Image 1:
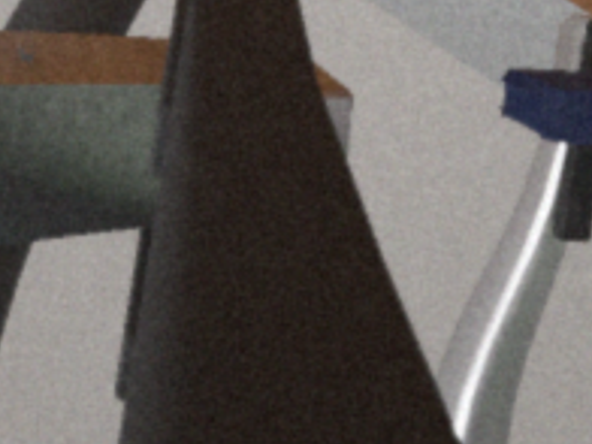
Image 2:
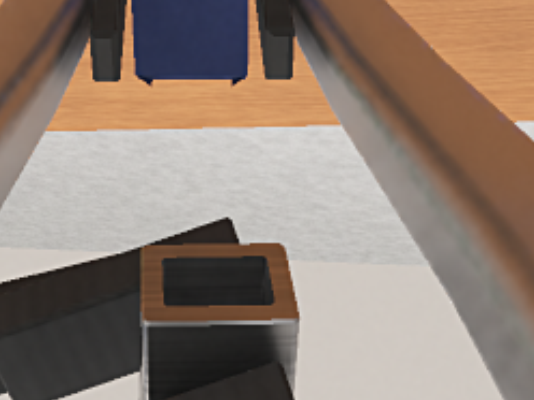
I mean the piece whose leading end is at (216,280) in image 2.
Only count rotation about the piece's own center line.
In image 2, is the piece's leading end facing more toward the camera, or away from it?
toward
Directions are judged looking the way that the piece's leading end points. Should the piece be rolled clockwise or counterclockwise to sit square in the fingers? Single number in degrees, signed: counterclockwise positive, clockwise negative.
-8
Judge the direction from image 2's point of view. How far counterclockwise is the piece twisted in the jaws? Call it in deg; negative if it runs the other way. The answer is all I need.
-8
